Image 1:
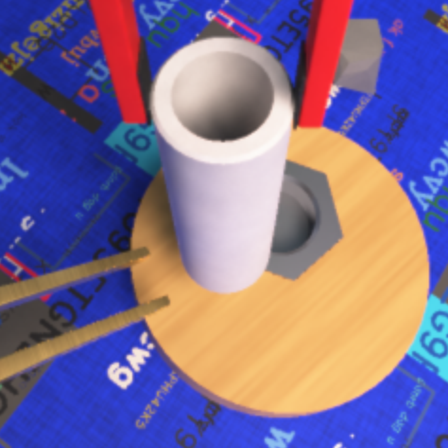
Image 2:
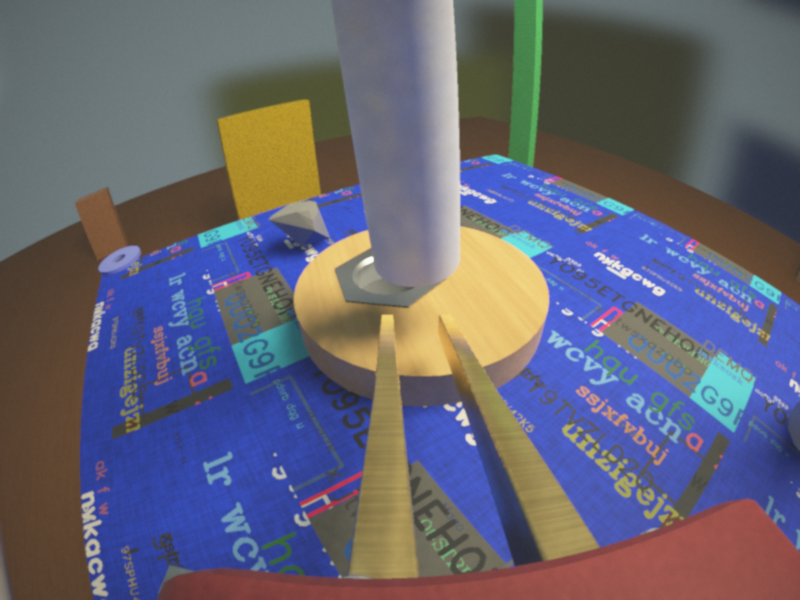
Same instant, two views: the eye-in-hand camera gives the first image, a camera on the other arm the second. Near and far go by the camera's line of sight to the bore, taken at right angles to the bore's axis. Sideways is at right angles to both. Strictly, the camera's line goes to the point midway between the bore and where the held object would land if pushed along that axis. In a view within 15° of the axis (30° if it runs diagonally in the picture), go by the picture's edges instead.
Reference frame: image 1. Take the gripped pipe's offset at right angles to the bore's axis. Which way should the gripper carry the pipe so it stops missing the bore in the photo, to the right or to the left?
It should carry it to the right.
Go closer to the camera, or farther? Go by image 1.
Farther.
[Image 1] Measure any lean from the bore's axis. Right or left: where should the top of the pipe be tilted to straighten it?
right
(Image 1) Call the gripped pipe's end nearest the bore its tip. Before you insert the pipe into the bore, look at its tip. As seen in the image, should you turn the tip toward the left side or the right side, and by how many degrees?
The left side, 7 degrees
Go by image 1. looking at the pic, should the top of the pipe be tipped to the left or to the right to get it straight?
right
